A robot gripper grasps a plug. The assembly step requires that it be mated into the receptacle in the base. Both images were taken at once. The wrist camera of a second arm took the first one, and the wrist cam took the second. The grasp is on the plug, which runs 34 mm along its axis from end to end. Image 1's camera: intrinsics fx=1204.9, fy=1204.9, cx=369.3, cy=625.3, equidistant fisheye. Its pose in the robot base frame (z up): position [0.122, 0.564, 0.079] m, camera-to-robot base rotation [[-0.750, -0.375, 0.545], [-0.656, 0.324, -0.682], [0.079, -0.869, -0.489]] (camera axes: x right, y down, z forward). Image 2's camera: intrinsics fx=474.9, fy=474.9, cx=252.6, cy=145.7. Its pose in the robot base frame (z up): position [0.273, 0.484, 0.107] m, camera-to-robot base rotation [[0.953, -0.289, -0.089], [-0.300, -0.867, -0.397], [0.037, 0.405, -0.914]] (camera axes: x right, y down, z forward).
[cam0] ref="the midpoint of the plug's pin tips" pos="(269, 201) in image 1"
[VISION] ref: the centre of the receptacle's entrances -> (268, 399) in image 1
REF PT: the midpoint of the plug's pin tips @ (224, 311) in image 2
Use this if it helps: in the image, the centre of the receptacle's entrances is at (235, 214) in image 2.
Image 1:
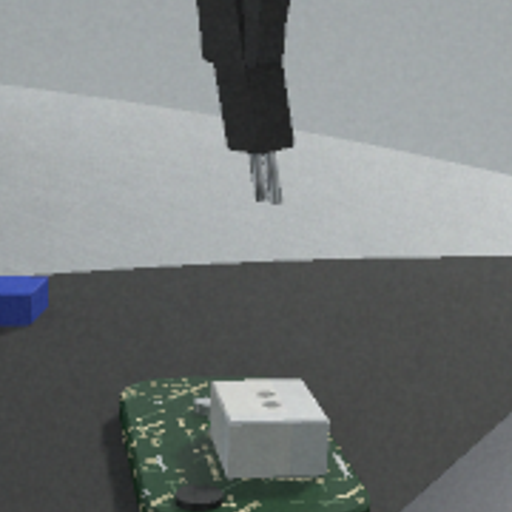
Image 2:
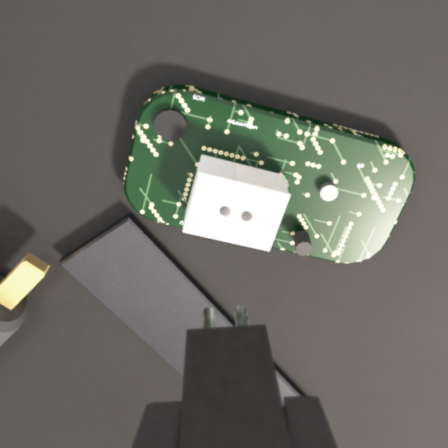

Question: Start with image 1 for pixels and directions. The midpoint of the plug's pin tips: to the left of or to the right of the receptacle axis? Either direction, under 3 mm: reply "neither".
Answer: neither
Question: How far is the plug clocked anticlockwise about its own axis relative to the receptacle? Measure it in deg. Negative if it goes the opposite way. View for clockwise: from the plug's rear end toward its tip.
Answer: 16
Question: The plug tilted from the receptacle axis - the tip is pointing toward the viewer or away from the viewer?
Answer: away
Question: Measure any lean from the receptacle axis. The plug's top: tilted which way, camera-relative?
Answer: Toward the camera.
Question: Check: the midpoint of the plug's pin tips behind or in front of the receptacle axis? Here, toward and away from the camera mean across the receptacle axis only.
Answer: in front
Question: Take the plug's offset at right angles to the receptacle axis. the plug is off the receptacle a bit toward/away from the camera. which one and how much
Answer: toward, 2.9 mm
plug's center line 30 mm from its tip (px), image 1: (239, 12)
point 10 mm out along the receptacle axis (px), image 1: (271, 341)
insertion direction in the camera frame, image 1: [-0.08, 0.87, 0.49]
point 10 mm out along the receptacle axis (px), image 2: (235, 239)
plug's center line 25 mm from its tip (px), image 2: (233, 437)
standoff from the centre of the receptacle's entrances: 33.4 mm
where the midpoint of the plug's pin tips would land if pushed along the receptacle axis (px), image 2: (227, 204)
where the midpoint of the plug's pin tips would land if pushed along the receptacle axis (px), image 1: (258, 404)
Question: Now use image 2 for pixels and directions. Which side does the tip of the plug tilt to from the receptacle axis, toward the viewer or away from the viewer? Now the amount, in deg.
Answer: away, 12°
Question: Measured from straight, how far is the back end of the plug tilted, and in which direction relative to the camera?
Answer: 12°, toward the camera
